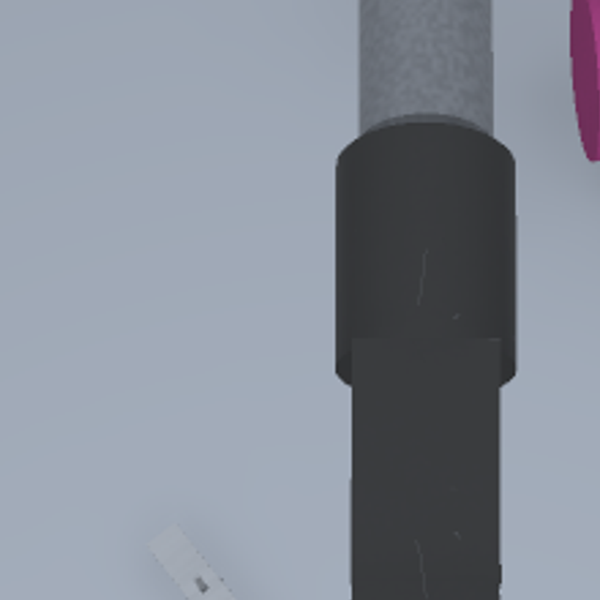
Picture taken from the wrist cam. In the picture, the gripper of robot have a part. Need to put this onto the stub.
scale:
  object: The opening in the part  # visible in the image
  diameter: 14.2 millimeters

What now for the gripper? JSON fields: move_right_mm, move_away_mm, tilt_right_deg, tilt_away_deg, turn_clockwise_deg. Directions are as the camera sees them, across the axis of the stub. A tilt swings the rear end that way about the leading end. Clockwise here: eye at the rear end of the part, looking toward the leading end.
{"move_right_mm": 0.0, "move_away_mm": 0.0, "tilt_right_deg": 0, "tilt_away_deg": 0, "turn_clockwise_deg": 0}

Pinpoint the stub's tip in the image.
(425, 147)

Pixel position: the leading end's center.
(425, 165)

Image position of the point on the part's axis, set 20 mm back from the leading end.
(425, 354)

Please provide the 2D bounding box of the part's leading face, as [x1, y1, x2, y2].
[336, 121, 515, 205]

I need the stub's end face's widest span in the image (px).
134

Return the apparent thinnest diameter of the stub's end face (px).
65

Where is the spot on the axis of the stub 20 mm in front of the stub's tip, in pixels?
(425, 336)

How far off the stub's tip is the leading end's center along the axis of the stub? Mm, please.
2.0 mm

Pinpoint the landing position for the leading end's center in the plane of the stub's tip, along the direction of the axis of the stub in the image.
(425, 147)

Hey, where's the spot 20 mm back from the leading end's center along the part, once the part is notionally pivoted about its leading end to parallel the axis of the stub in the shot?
(425, 354)

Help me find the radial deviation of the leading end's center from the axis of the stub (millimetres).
0.0
